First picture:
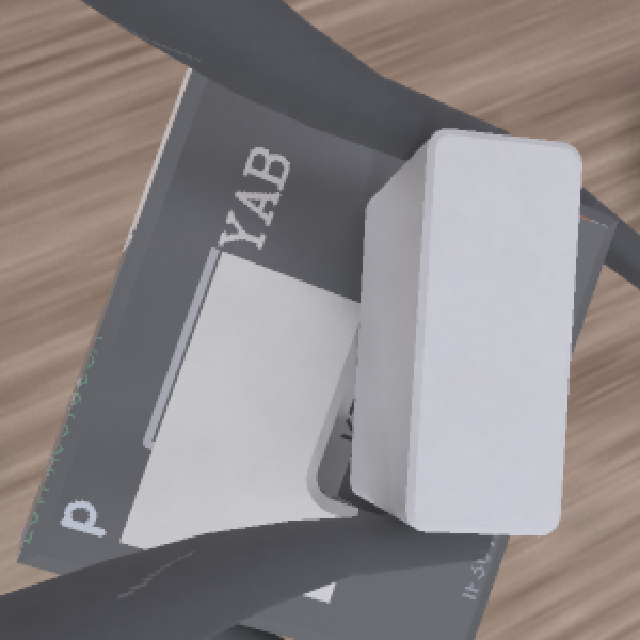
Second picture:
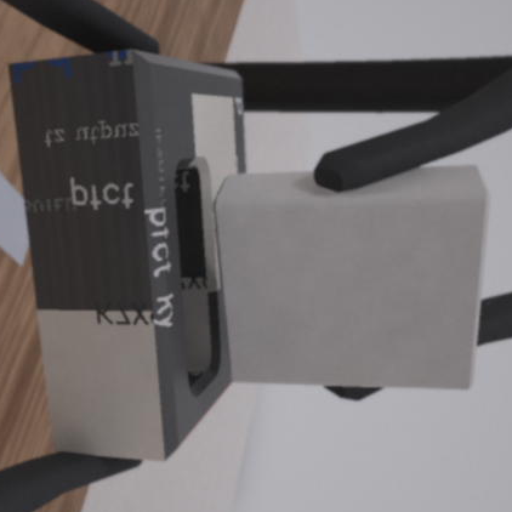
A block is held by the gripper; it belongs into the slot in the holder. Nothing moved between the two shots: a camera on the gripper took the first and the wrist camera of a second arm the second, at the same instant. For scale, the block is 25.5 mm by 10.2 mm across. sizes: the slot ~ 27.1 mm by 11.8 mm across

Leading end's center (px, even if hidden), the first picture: (416, 350)
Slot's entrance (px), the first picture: (425, 369)
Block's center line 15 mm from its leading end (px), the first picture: (451, 343)
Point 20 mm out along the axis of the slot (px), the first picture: (496, 377)
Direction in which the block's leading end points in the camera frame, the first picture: [-0.26, -0.04, 0.96]
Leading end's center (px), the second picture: (227, 281)
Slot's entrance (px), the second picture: (200, 276)
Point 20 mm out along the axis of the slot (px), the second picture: (362, 275)
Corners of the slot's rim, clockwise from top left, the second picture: (176, 169), (207, 163), (219, 364), (192, 394)
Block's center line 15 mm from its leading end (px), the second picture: (348, 280)
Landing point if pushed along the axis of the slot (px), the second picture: (205, 281)
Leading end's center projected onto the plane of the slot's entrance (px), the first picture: (408, 349)

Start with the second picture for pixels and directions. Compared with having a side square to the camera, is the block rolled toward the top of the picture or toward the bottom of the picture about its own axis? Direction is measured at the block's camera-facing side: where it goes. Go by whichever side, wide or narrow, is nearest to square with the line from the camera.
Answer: Down

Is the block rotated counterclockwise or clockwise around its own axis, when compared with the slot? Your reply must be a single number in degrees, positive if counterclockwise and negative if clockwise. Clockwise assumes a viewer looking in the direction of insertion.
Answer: 16

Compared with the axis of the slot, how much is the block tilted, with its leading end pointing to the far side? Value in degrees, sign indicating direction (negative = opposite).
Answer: -6

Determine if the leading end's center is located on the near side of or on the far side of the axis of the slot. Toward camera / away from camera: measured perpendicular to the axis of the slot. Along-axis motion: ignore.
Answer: Far side

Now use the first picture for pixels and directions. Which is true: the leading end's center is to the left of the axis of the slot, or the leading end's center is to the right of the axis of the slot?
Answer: Left

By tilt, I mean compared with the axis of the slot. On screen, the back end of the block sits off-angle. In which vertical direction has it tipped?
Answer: Up

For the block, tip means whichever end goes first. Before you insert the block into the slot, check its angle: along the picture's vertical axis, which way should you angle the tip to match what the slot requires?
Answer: Up
